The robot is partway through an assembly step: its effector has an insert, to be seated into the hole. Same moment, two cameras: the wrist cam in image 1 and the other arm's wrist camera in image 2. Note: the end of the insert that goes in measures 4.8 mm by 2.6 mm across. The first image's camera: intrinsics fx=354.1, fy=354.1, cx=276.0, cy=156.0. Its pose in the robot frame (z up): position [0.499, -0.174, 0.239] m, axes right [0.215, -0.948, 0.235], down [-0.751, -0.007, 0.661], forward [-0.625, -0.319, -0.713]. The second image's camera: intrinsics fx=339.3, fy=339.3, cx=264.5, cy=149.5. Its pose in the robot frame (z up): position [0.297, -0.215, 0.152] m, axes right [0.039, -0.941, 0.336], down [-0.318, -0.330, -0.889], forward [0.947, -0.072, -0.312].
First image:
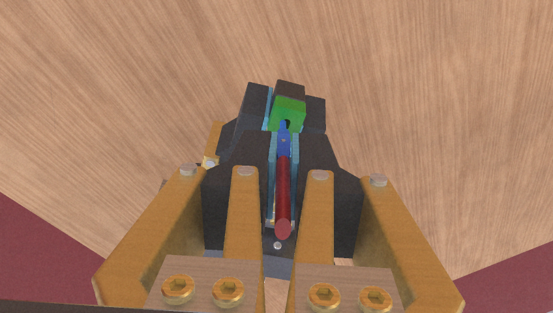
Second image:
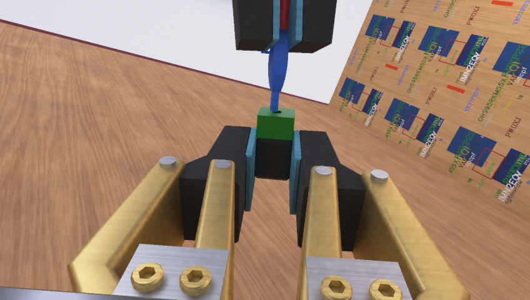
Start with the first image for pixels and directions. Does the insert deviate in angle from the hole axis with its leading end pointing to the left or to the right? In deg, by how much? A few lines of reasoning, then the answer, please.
Leading end at (282, 124)
50 mm back along its center line: (282, 212)
If it were straight, that would be at (278, 217)
The difference has a component of 4.2 px to the right
At about 3.35 px/mm, that's 4.2 / 3.35 = 1.3 mm
Its back end leans asin(1.3 / 50) = 1° that way, so its leading end points to the left
Final answer: Left, 1°

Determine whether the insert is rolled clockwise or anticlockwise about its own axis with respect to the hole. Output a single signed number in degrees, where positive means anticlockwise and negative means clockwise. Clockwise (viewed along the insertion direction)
13

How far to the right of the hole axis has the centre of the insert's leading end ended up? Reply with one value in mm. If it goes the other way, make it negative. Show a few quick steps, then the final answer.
Leading end at (282, 124), hole at (285, 124)
Gap along the axis ≈ 0.4 mm
Pushed straight in, it lands at (282, 123)
Its miss has a component of 2.9 px to the left
Scale that way ≈ 2.43 px/mm
Offset = 2.9 / 2.43 = 1.2 mm
Final answer: -1.2

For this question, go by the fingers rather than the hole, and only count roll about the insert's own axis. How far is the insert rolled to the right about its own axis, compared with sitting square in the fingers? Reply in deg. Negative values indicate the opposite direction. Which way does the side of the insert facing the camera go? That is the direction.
0

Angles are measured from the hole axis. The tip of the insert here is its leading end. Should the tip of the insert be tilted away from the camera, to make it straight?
No
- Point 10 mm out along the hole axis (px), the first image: (285, 138)
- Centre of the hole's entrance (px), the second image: (277, 111)
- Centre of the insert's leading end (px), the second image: (273, 110)
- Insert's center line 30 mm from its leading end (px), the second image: (280, 23)
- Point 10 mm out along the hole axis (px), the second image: (278, 84)
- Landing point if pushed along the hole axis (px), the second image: (273, 111)

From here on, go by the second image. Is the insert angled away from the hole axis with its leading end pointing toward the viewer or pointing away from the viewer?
Toward
